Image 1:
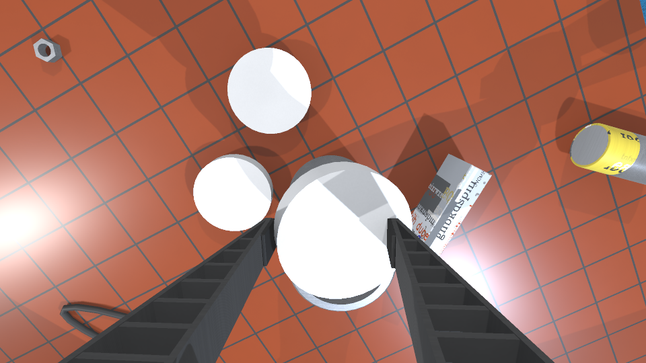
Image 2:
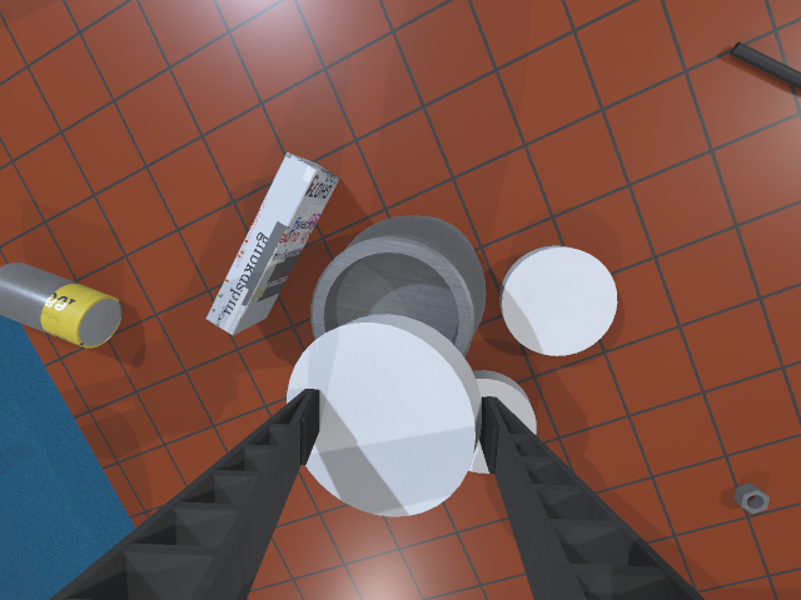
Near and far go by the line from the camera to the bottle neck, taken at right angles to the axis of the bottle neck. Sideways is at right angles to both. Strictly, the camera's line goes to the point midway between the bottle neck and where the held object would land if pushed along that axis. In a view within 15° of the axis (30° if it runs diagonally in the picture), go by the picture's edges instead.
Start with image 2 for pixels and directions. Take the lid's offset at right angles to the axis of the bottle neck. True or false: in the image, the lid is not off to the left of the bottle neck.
True

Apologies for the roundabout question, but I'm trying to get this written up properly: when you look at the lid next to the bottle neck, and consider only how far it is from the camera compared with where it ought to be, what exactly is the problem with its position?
It's too far from the camera

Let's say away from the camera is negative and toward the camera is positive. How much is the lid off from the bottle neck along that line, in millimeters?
-22 mm

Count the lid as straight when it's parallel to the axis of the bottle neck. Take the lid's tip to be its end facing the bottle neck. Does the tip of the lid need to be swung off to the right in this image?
No.
